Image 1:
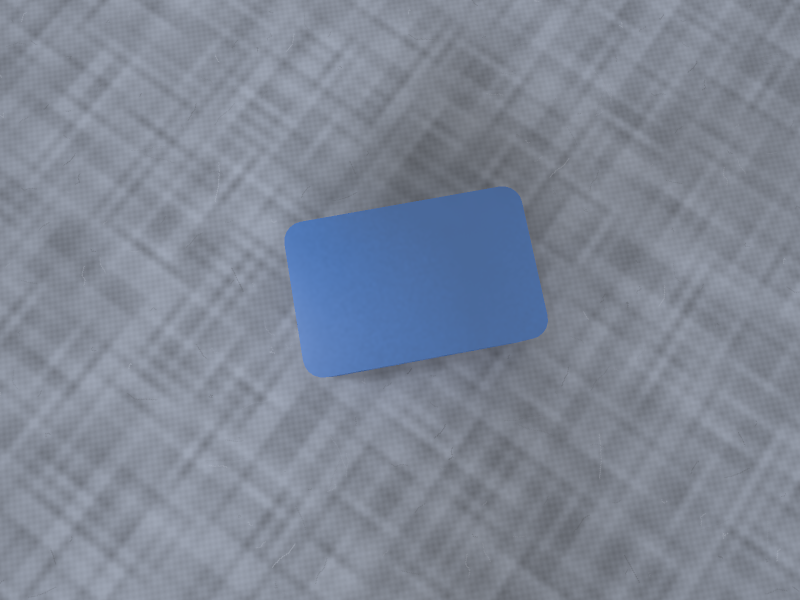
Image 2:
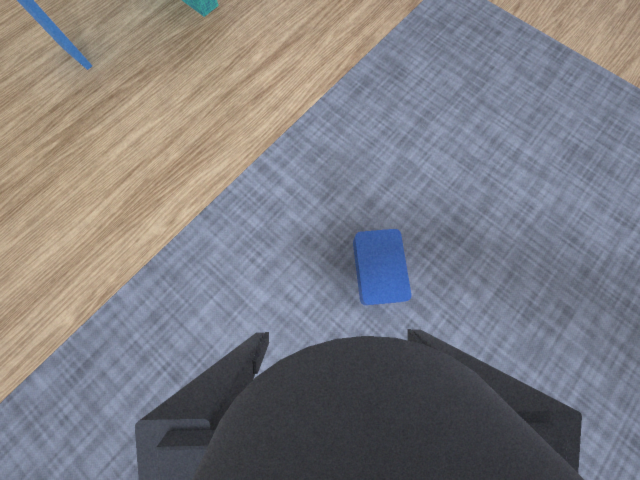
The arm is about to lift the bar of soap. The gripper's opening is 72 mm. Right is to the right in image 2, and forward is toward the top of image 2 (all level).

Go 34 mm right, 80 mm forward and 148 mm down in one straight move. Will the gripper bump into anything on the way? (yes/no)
yes
